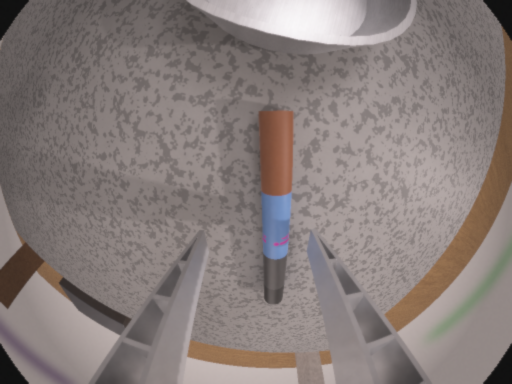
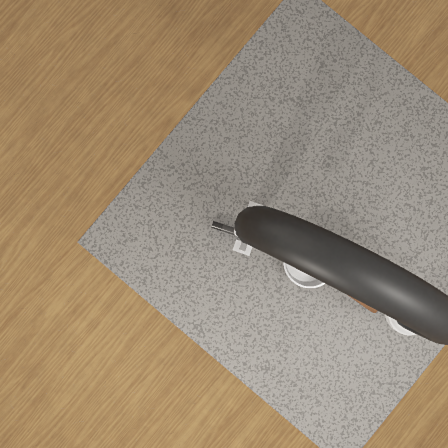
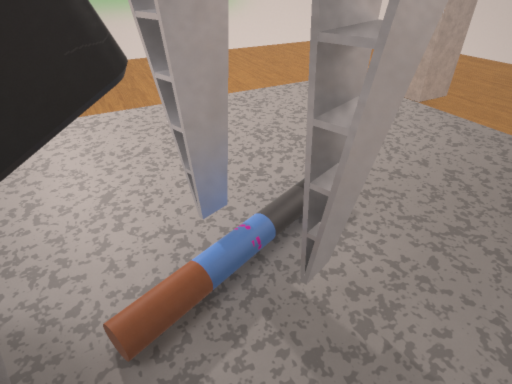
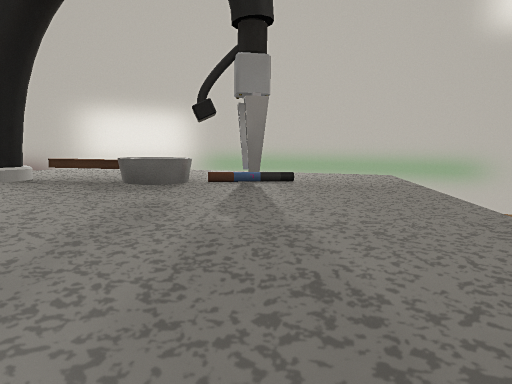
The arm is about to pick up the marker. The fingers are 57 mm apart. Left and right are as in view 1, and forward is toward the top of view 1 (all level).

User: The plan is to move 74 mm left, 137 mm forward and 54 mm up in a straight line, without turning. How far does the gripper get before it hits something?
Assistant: All the way
